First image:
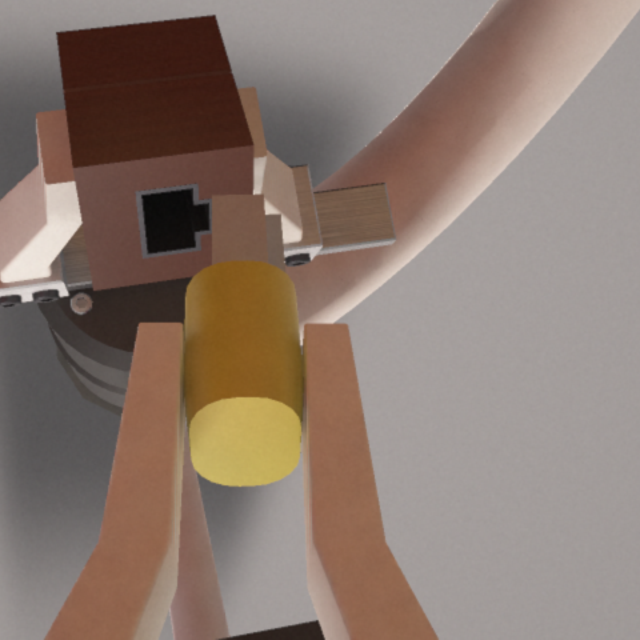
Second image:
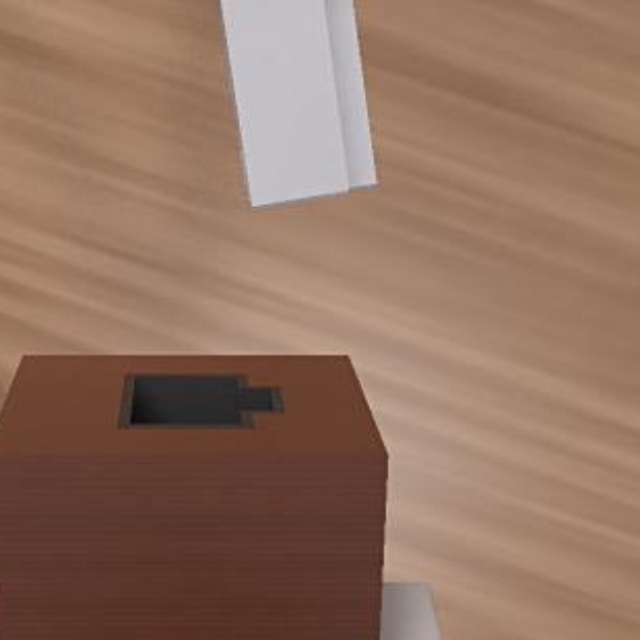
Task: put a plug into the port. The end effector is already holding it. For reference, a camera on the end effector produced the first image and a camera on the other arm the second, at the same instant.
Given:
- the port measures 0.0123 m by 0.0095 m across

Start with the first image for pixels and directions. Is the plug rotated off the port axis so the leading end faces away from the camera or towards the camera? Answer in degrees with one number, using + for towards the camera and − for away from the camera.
-8
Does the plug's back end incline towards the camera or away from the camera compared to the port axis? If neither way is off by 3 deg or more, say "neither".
towards
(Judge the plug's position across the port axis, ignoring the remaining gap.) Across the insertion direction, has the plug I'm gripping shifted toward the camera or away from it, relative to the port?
It has shifted toward the camera.
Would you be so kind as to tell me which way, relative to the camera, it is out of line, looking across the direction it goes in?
Toward the camera
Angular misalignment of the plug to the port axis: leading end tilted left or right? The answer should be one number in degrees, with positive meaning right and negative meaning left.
+9
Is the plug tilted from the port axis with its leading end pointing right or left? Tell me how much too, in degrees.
9 deg right
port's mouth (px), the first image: (169, 221)
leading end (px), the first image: (238, 228)
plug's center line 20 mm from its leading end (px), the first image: (242, 339)
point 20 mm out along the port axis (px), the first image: (191, 329)
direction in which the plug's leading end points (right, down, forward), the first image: [-0.03, -0.68, 0.73]
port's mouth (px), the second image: (185, 399)
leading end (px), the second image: (296, 199)
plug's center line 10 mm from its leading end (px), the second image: (275, 53)
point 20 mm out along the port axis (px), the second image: (185, 94)
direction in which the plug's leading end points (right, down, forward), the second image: [0.16, 0.96, 0.25]
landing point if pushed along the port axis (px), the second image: (292, 365)
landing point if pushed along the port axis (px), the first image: (222, 166)
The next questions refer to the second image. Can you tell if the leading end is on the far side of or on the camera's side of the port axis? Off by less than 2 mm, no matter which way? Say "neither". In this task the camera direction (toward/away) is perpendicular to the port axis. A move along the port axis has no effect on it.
far side
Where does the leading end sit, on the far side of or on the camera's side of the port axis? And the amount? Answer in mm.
9.7 mm to the far side
